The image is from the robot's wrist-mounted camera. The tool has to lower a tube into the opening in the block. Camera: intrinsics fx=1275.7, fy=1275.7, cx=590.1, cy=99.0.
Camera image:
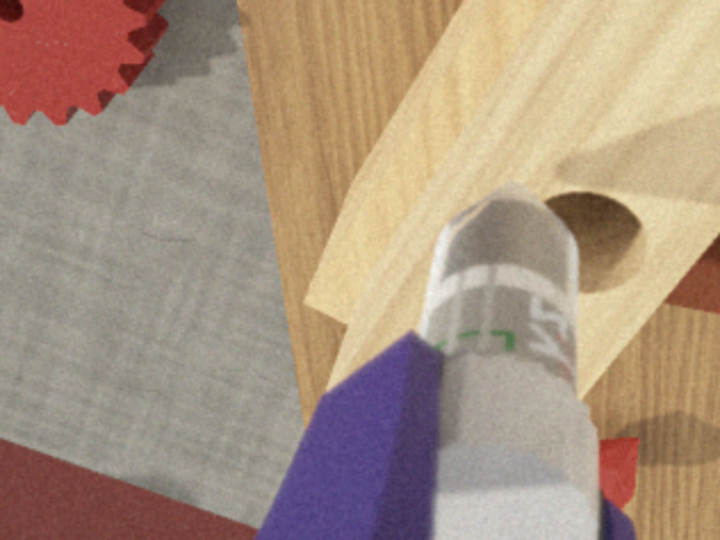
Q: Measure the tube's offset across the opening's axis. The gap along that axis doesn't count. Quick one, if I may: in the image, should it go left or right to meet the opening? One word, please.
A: right
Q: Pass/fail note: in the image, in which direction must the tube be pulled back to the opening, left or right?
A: Right
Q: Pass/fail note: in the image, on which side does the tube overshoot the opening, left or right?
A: Left
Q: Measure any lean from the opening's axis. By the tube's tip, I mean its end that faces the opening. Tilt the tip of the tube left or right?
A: Right
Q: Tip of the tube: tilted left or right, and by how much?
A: Left by 3.3°
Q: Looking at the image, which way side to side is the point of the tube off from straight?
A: Left
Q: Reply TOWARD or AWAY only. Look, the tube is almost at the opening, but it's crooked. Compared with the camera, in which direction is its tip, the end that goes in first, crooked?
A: AWAY
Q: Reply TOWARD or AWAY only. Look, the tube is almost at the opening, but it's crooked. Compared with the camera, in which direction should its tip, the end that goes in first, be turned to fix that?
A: TOWARD
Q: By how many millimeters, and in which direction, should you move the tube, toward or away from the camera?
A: 9.2 mm away from the camera
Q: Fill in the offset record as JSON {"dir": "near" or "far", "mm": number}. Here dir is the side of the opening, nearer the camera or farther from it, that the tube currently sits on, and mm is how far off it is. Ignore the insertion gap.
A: {"dir": "near", "mm": 9.2}
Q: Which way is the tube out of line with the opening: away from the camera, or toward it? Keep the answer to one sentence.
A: It is out of line toward the camera.
